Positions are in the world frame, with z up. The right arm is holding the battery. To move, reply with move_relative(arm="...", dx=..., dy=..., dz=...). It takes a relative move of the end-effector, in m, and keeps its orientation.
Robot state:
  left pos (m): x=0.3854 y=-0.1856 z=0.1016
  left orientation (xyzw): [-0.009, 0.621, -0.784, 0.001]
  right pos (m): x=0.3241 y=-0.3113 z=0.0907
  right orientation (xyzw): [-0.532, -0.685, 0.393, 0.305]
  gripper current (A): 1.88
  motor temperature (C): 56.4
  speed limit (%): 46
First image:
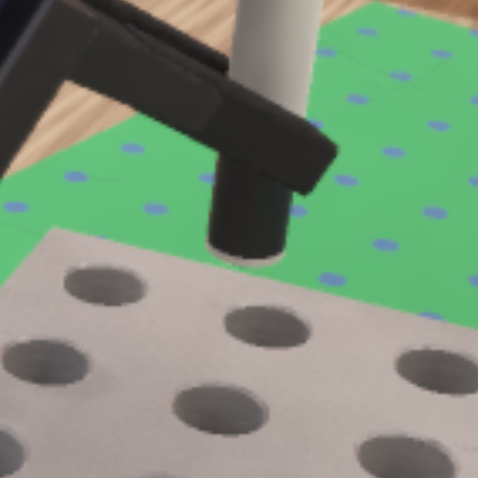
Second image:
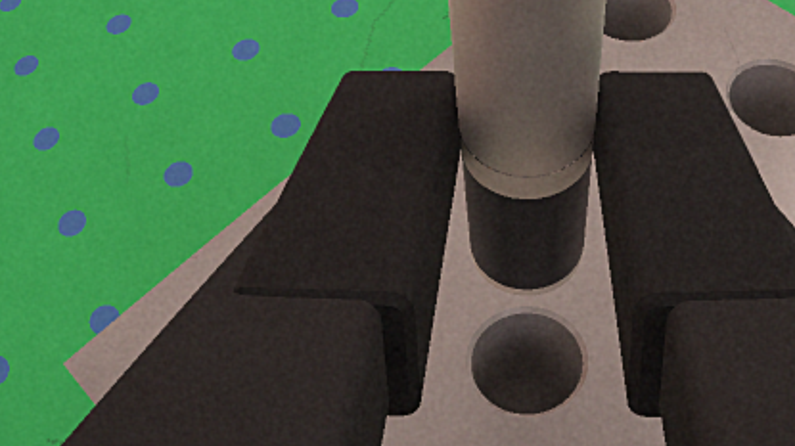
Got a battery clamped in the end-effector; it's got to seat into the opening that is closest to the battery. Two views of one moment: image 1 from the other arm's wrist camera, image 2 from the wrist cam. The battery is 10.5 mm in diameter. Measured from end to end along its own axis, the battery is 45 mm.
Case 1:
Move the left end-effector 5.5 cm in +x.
move_relative(arm="left", dx=0.0550, dy=0.0000, dz=0.0000)
